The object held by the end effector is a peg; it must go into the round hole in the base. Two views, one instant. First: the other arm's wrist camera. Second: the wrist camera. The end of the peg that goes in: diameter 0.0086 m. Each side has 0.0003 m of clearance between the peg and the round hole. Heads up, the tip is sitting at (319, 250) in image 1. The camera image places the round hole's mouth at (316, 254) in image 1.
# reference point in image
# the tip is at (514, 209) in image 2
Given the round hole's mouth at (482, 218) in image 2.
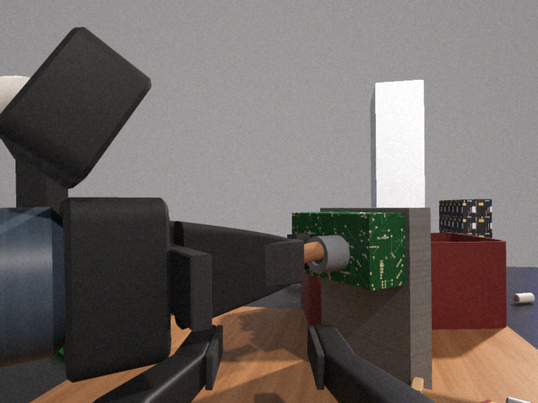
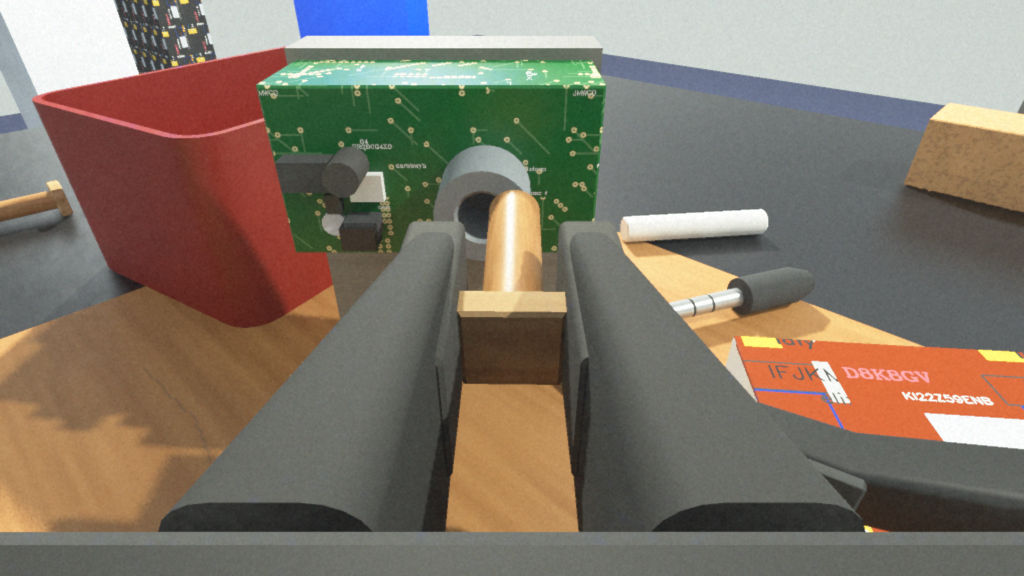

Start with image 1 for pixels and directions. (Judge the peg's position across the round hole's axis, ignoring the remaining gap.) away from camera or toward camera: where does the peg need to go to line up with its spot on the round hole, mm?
away from camera, 6.1 mm

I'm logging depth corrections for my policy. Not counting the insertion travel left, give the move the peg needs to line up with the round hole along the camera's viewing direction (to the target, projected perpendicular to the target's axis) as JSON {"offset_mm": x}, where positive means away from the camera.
{"offset_mm": 6.1}

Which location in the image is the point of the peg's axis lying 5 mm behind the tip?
(310, 252)

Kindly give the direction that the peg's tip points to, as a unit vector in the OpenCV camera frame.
[0.86, -0.13, 0.50]

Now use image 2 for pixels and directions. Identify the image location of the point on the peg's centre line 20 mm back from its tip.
(513, 282)

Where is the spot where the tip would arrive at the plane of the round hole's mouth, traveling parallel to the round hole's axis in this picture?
(514, 203)

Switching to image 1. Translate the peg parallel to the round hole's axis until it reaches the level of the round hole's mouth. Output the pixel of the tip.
(323, 250)

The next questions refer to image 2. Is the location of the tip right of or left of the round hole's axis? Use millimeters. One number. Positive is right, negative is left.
5.5
